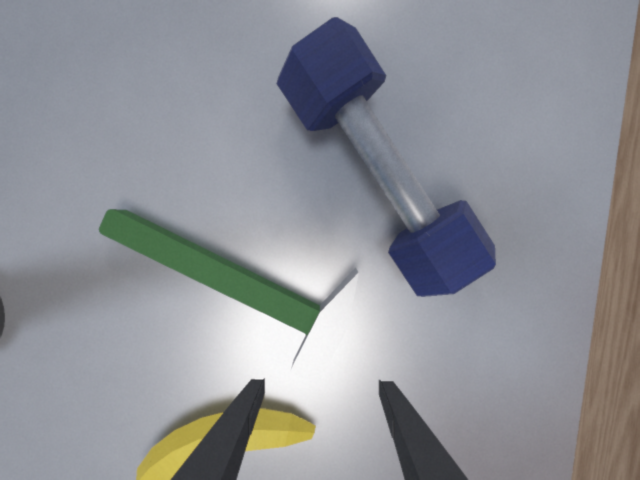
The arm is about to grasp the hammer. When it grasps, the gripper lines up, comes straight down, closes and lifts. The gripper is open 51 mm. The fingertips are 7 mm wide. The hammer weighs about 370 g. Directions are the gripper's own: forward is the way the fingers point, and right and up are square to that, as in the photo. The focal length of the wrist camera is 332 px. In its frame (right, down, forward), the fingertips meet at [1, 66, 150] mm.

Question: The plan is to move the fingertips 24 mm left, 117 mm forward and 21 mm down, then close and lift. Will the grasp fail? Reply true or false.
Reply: true

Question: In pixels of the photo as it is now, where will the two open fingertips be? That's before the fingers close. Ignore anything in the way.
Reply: [261, 335] and [324, 336]

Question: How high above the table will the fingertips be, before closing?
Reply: 11 mm
